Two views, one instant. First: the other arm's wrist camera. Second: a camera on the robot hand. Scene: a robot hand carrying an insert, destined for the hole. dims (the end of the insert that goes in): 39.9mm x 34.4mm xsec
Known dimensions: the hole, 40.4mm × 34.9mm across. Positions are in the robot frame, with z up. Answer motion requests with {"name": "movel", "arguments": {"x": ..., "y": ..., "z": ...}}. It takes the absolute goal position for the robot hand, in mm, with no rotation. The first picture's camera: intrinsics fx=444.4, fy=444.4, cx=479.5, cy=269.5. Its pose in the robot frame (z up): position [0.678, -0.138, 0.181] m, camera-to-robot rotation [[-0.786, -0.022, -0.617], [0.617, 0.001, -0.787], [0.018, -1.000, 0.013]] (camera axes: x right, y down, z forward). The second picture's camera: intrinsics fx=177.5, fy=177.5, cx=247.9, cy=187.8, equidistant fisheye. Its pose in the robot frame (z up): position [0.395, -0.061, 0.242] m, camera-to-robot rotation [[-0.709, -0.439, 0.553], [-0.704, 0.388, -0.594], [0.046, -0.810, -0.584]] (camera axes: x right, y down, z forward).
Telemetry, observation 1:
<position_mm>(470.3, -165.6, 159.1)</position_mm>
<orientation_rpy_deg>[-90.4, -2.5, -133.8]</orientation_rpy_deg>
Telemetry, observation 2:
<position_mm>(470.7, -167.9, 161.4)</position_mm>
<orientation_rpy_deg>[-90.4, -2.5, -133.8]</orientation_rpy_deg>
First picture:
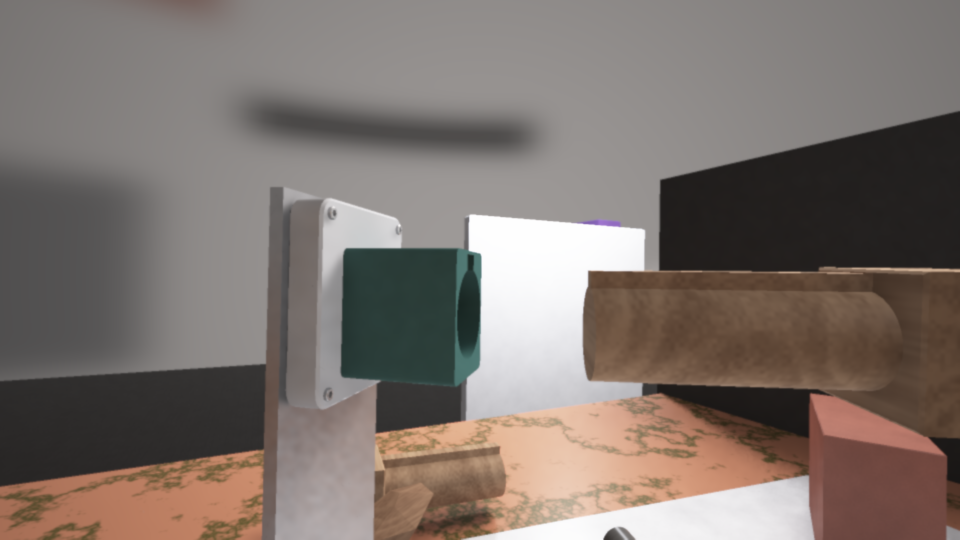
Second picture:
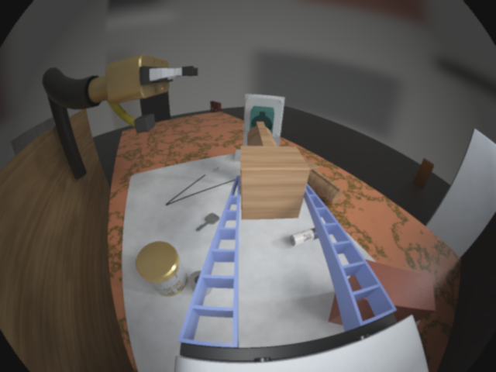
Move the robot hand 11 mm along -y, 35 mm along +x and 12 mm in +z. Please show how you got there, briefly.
Now at (470.7, -167.9, 161.4)
Move by (35.0, -11.0, 12.0)
x: 470.7 + 35.0 = 505.7
y: -167.9 - 11.0 = -178.9
z: 161.4 + 12.0 = 173.4
So: {"name": "movel", "arguments": {"x": 505.7, "y": -178.9, "z": 173.4}}
